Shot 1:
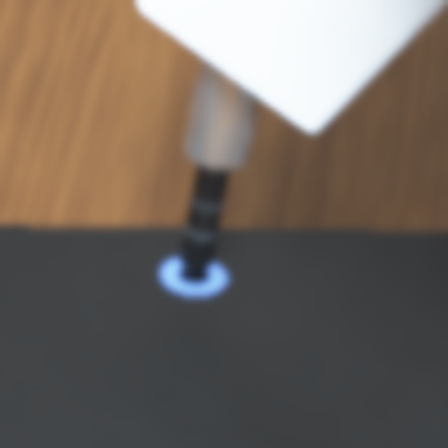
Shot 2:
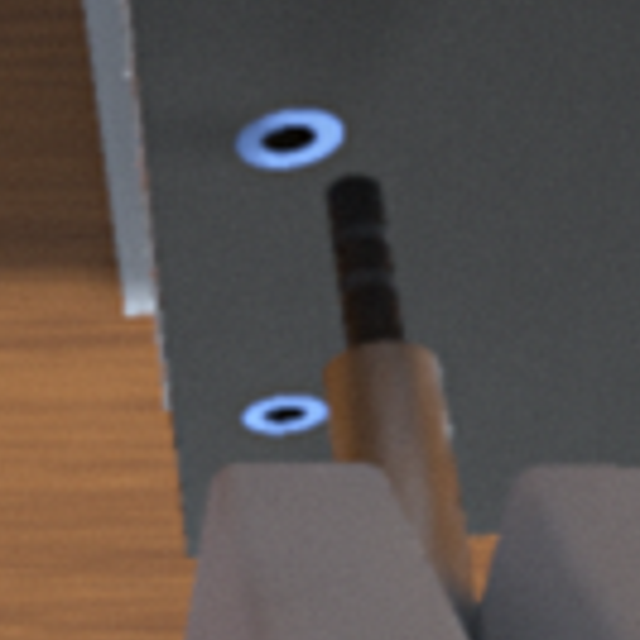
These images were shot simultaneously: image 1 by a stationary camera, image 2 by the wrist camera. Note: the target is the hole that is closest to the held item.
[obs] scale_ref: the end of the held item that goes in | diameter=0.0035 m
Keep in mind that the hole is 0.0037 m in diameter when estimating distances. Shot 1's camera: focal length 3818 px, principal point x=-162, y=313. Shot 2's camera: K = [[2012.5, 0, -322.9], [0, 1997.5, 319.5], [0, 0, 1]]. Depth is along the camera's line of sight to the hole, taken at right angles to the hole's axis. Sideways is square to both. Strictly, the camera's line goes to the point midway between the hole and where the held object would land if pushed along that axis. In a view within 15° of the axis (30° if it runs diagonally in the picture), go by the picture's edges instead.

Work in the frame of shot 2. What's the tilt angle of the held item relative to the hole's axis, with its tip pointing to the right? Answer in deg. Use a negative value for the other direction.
1
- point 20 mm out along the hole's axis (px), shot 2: x=331, y=412
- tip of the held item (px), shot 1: x=194, y=265
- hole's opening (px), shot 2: x=289, y=138
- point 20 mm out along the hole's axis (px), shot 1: x=211, y=115
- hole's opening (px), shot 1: x=193, y=275
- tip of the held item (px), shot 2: x=351, y=184
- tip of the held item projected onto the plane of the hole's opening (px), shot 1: x=191, y=294
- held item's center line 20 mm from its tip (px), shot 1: x=225, y=101
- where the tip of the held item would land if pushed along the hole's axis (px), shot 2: x=343, y=137
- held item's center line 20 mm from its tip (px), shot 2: x=392, y=456
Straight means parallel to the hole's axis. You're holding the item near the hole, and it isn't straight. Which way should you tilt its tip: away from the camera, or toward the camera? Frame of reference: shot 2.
toward
